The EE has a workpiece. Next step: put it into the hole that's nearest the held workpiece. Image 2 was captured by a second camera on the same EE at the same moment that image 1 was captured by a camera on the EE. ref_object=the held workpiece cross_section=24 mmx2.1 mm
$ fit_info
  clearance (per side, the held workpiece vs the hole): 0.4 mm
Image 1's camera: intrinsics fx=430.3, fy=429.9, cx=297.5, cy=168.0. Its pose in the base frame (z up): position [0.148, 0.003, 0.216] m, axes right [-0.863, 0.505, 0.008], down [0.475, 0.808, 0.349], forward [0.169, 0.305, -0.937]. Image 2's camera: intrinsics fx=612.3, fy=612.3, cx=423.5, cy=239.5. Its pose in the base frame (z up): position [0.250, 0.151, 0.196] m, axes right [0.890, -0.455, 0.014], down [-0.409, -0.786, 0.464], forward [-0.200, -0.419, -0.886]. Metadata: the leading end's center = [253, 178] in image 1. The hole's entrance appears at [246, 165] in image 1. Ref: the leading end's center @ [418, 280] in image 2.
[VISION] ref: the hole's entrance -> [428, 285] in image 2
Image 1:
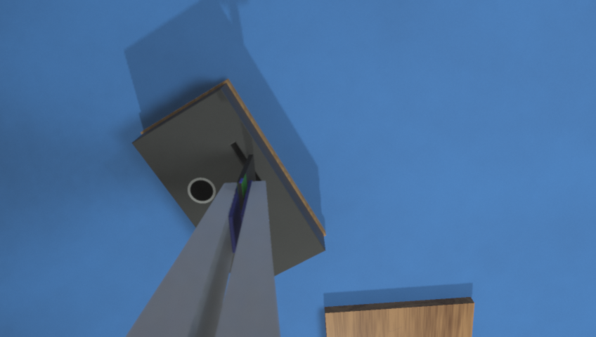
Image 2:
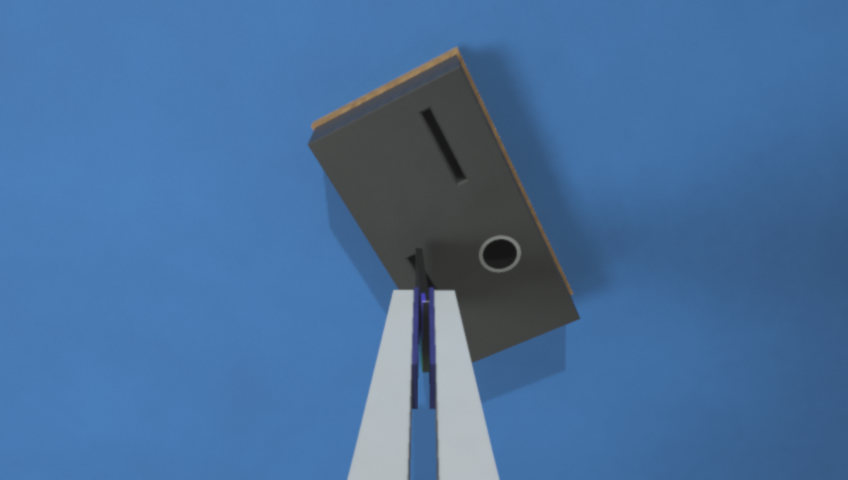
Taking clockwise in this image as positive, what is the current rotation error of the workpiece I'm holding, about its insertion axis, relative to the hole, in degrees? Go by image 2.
+27°
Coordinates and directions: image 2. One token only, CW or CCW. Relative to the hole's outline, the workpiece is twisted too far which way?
CW
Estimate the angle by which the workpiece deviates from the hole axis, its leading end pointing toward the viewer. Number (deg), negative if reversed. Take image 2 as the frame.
-1
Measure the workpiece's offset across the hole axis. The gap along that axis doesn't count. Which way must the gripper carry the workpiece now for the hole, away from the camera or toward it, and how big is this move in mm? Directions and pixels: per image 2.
Away from the camera, 5 mm.
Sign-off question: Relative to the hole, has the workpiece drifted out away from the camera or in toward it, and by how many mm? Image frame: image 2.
In toward the camera, 5 mm
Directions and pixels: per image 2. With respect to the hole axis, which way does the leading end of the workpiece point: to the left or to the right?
Left
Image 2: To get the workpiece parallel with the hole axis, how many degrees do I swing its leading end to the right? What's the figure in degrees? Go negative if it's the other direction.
3
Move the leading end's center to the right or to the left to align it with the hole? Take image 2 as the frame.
Right
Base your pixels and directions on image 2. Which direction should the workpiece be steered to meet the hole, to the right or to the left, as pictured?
It should be steered to the right.
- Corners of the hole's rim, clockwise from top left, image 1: [230, 145], [235, 142], [263, 184], [258, 187]
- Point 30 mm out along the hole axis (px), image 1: [239, 189]
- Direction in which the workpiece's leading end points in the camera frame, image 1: [0.04, -0.38, 0.93]
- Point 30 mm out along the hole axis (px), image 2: [430, 340]
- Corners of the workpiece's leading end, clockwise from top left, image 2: [415, 247], [422, 247], [422, 311], [415, 312]
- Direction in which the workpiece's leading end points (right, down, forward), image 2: [-0.07, -0.44, 0.90]
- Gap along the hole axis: 5 mm
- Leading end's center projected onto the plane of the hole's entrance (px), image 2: [418, 273]
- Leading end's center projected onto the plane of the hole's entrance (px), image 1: [254, 174]
